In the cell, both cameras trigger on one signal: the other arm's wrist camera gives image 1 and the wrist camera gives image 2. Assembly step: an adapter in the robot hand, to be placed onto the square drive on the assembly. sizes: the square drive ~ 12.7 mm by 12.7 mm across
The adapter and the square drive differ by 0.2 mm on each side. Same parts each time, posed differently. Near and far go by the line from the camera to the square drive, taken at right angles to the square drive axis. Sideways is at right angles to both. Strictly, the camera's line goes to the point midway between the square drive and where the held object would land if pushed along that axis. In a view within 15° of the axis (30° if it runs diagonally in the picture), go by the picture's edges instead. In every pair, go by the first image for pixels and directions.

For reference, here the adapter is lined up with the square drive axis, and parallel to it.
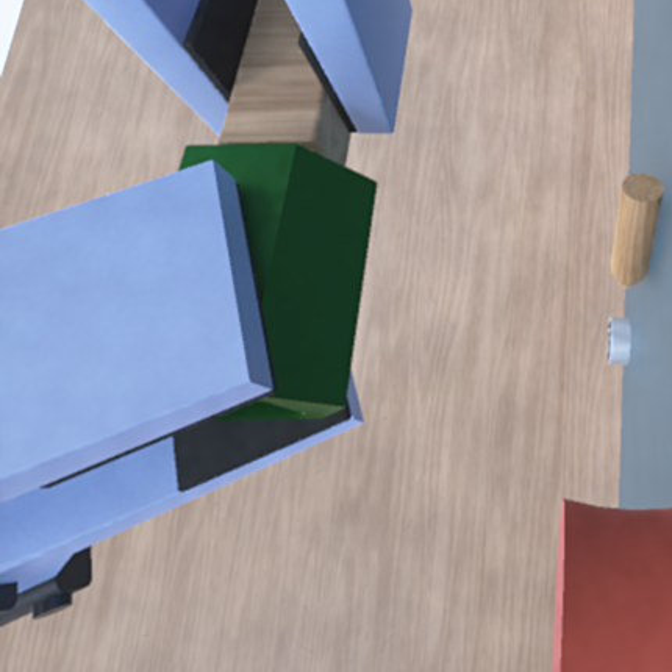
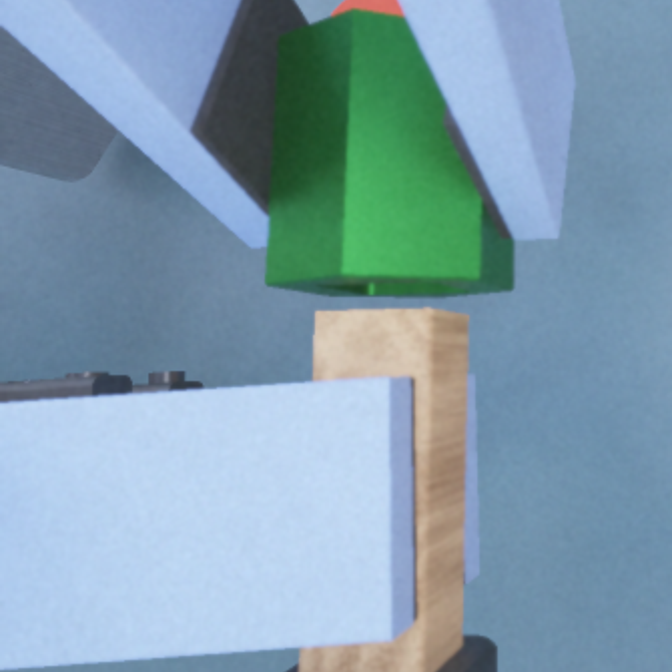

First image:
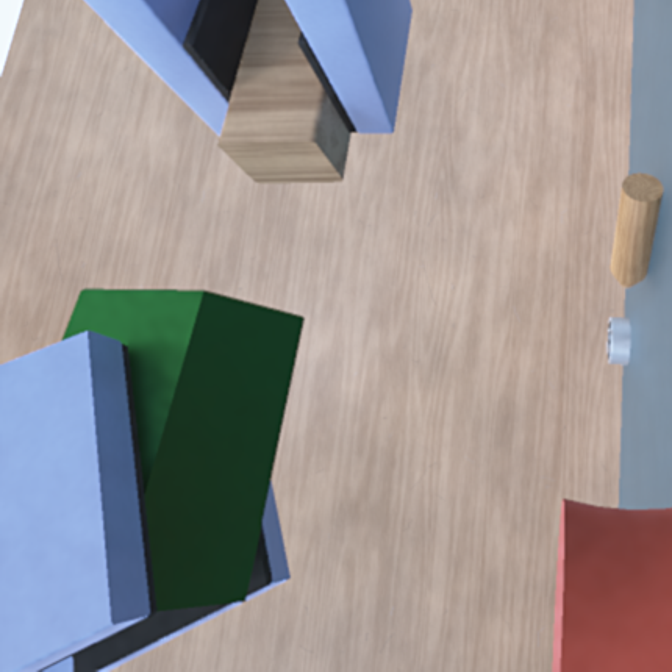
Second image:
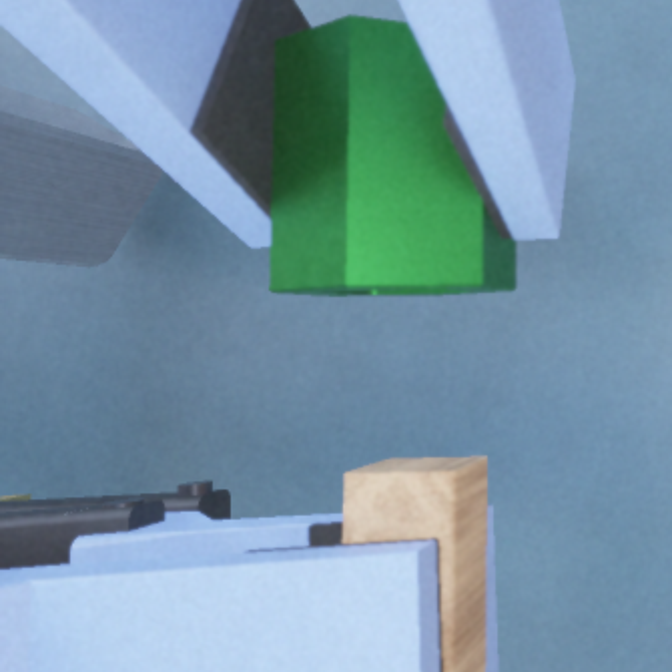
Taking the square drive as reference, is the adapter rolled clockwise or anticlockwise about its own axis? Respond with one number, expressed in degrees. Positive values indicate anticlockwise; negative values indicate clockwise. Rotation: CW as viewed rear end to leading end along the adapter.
0
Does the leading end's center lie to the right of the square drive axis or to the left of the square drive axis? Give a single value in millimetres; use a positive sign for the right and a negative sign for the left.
-5.7
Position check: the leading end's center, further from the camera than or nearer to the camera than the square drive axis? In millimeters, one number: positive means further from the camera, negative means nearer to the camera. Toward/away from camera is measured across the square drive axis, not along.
2.9
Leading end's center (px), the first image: [196, 314]

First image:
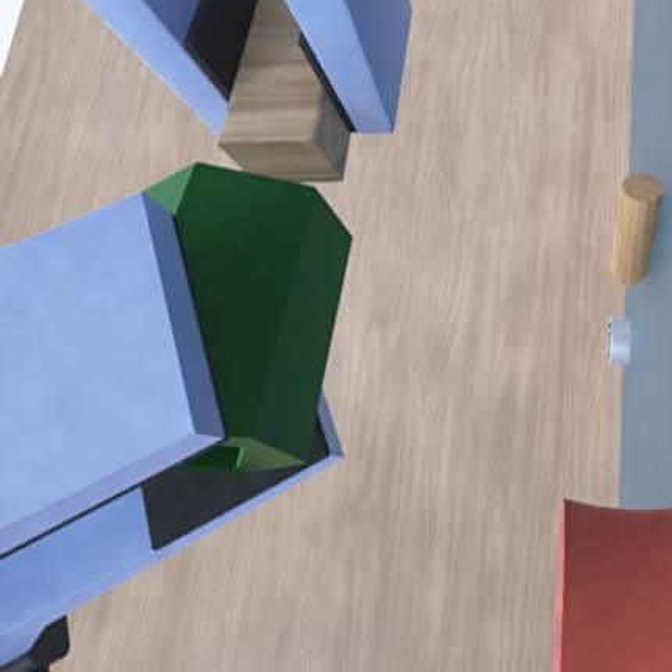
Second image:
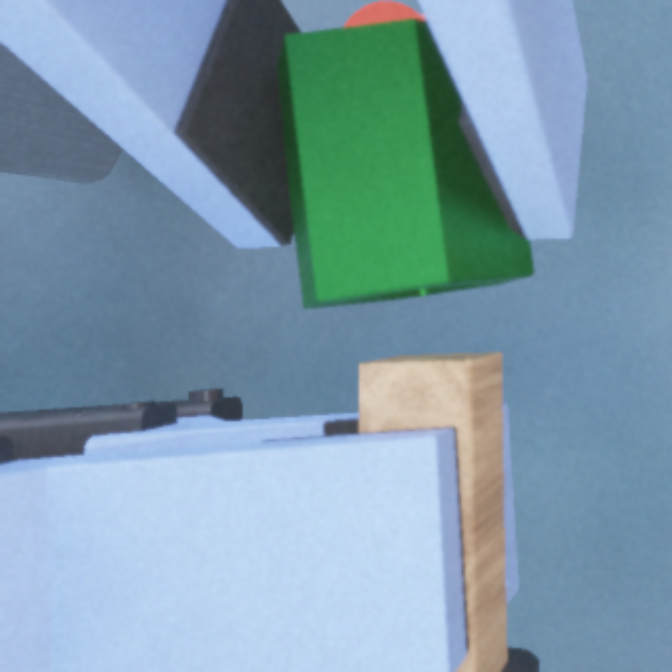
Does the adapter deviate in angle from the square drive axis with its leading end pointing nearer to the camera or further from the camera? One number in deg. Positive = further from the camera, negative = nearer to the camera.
6
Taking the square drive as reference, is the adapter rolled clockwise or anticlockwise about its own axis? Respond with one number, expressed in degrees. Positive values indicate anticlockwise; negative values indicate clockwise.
-27
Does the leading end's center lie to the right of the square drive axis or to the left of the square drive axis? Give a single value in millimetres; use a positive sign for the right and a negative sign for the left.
-2.6
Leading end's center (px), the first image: [249, 215]

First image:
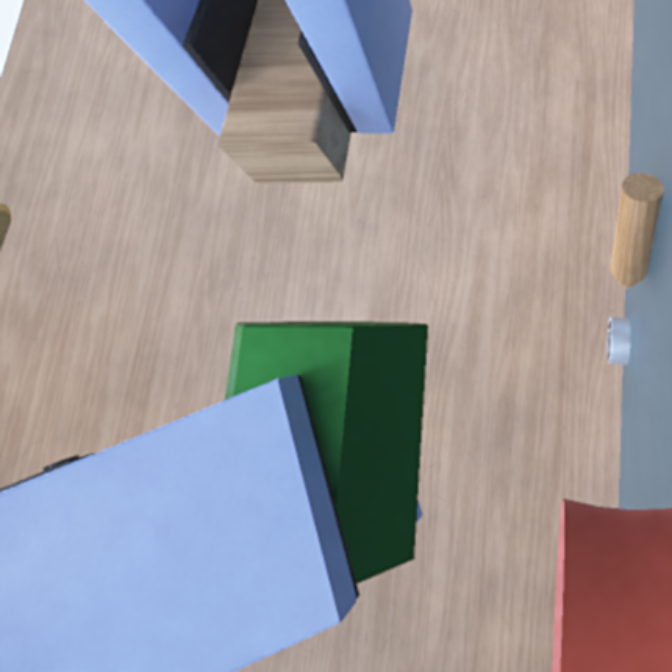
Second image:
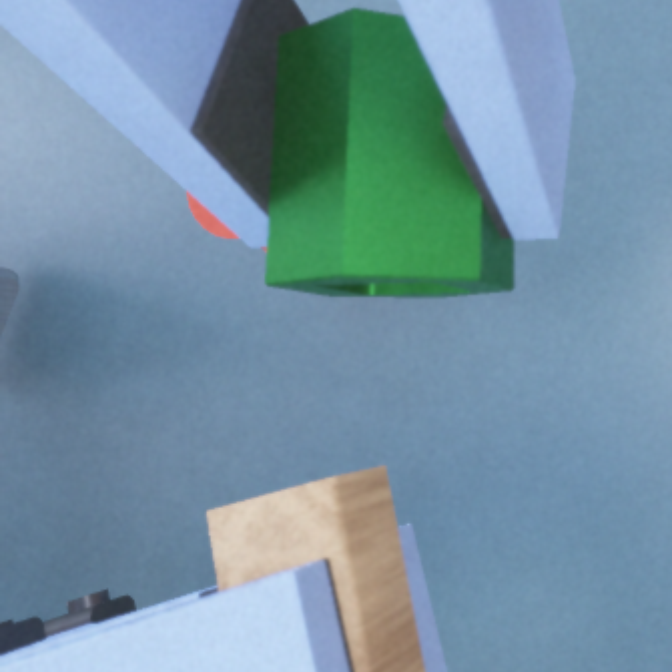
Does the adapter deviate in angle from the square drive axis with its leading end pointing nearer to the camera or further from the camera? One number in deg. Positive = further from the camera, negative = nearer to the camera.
-13
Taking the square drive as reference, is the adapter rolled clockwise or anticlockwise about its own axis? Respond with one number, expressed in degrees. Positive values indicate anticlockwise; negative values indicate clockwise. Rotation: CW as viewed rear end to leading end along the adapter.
0
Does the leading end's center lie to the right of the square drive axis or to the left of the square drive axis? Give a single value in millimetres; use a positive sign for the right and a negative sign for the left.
9.9
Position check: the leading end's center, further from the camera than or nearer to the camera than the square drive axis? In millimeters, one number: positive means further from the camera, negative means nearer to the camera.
8.0
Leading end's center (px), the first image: [331, 322]

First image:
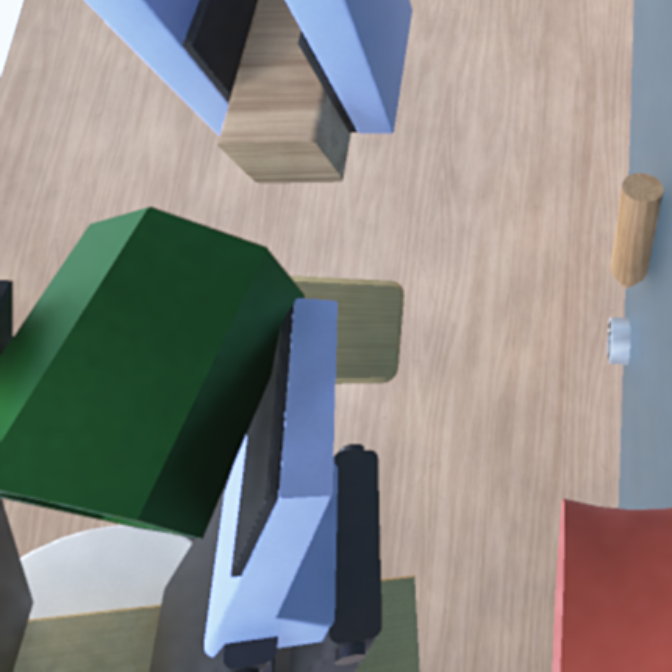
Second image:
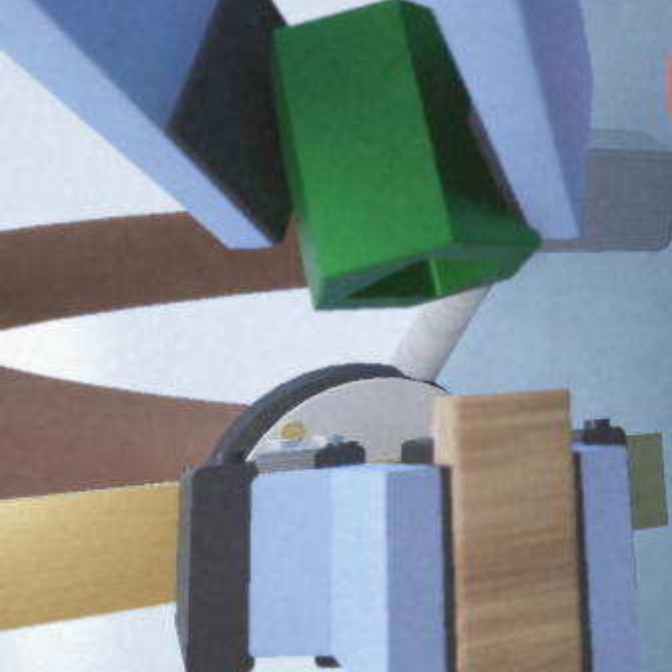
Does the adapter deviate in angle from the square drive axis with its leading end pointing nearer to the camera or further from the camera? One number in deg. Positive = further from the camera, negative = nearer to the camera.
3
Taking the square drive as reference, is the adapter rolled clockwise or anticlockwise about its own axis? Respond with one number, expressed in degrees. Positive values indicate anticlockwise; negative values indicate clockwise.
31
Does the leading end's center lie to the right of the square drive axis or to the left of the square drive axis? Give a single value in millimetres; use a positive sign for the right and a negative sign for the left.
-6.6
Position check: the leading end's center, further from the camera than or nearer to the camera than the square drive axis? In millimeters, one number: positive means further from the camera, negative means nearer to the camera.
3.7
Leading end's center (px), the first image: [203, 259]

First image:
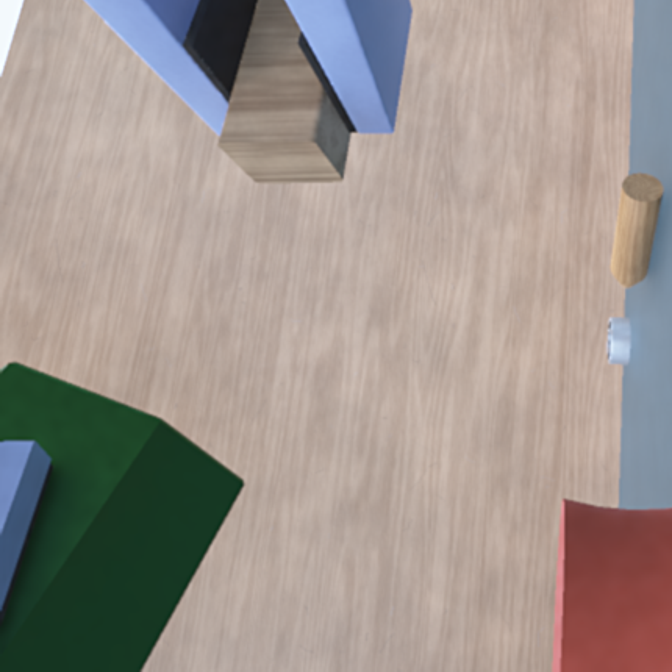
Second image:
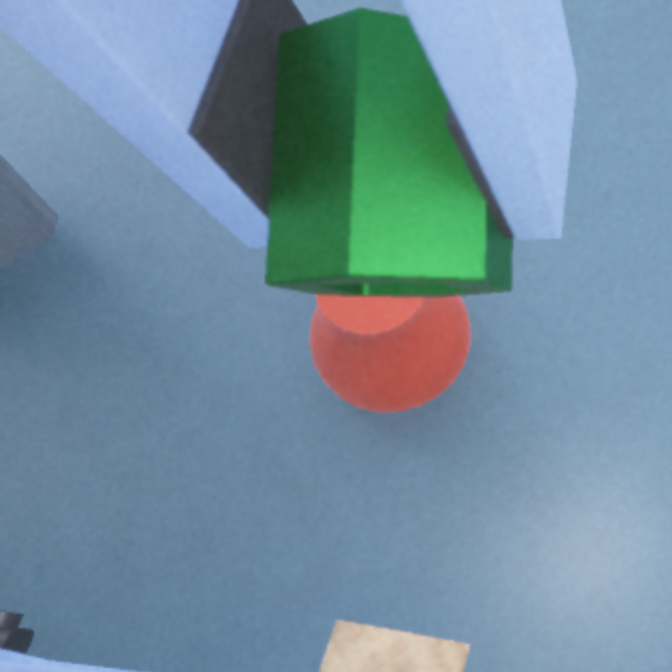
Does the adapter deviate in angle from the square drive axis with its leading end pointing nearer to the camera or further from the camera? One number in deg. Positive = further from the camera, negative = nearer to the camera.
7
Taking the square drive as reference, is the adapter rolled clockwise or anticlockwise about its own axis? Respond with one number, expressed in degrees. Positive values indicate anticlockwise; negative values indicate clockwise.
-16
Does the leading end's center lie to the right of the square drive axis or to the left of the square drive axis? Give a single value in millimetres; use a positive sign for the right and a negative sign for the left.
-9.7
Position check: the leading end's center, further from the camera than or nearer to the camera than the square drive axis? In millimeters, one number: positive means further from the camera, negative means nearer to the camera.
-8.2
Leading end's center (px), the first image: [116, 430]
